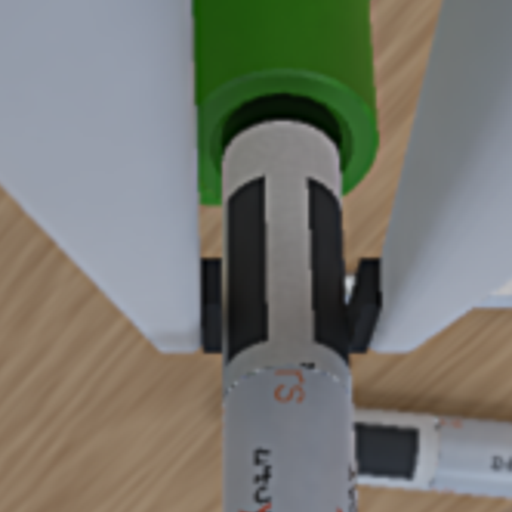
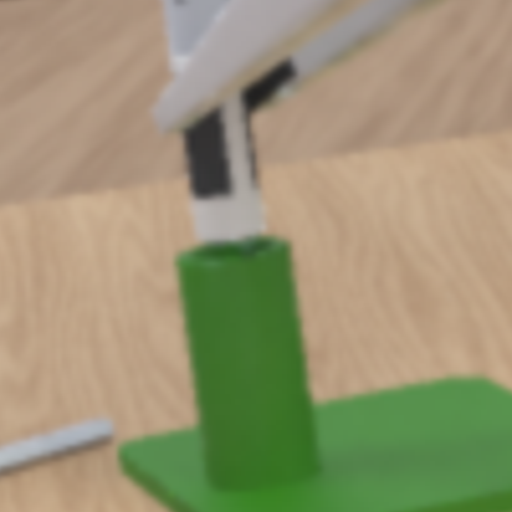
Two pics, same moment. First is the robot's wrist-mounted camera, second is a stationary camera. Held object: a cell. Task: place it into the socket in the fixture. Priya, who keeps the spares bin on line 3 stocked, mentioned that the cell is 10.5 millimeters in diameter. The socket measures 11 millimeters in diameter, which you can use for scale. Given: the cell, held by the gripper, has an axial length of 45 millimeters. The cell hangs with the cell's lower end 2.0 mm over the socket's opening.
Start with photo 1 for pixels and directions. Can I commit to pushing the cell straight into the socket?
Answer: Yes. It's lined up and straight, so slide it straight in.
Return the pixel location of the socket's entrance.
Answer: (281, 147)
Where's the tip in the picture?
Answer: (280, 162)
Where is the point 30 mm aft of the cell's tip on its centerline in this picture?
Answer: (287, 425)
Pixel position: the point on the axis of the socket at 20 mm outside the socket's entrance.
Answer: (286, 314)
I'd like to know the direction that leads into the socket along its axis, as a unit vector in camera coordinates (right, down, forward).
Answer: [0.00, -0.81, 0.59]
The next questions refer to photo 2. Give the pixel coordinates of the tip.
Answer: (231, 235)
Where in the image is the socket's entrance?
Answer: (232, 248)
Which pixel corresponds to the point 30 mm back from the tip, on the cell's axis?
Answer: (203, 39)
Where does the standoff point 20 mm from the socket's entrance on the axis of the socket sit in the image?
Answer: (213, 118)
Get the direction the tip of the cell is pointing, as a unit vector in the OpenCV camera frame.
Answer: [0.14, 0.97, 0.18]
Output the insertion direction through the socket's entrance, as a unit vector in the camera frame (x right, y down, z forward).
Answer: [0.14, 0.97, 0.18]
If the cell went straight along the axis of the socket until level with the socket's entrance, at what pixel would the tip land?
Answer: (233, 248)
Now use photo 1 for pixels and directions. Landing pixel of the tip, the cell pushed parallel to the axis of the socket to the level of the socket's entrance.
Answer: (280, 147)
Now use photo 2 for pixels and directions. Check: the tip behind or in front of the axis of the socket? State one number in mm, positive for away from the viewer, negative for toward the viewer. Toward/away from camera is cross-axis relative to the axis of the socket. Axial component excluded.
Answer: 0.0
